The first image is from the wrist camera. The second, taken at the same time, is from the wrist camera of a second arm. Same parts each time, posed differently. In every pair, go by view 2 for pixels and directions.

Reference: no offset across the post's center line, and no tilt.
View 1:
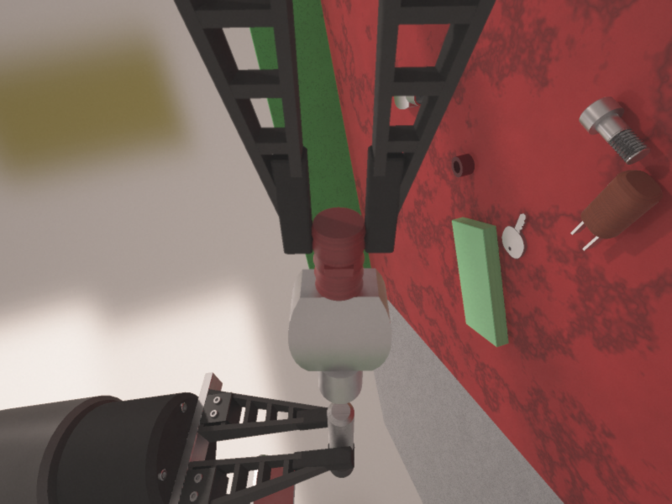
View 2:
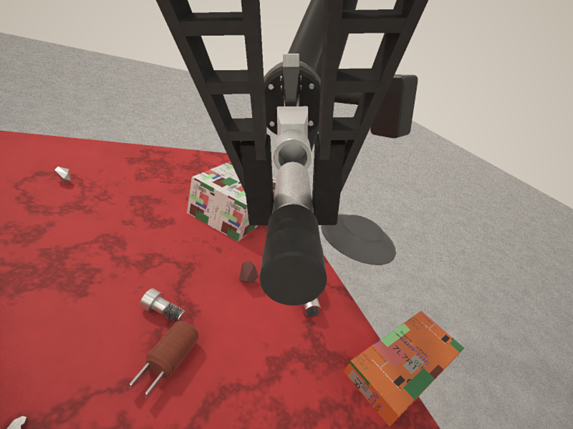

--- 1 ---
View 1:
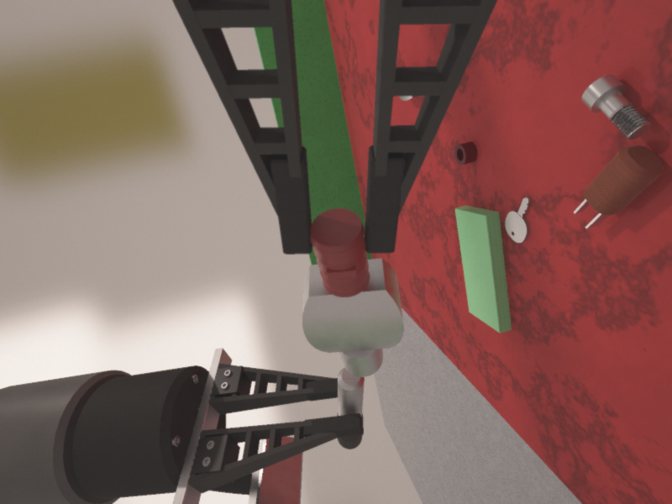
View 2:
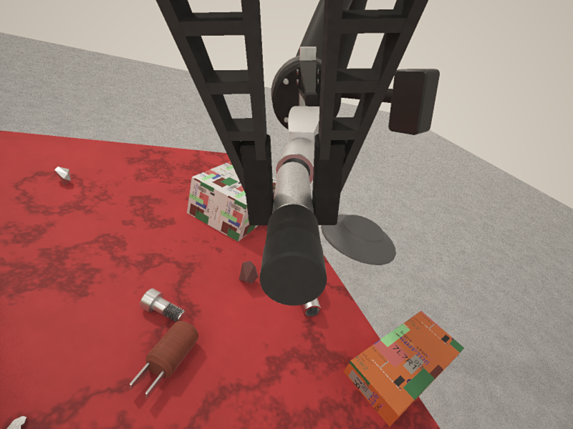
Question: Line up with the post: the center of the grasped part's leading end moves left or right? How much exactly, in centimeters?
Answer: 0.11 cm left

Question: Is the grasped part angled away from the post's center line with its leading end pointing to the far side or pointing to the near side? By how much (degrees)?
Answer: 7° to the far side

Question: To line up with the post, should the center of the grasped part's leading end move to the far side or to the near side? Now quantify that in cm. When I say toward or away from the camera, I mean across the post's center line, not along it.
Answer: 0.49 cm to the near side

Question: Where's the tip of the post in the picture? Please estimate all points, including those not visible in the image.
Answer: (292, 175)

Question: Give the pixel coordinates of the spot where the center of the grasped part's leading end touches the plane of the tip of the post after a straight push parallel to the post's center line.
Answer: (295, 186)

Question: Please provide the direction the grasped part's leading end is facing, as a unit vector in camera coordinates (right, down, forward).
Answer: [-0.18, 0.54, -0.82]

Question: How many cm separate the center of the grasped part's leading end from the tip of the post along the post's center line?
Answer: 1.86 cm
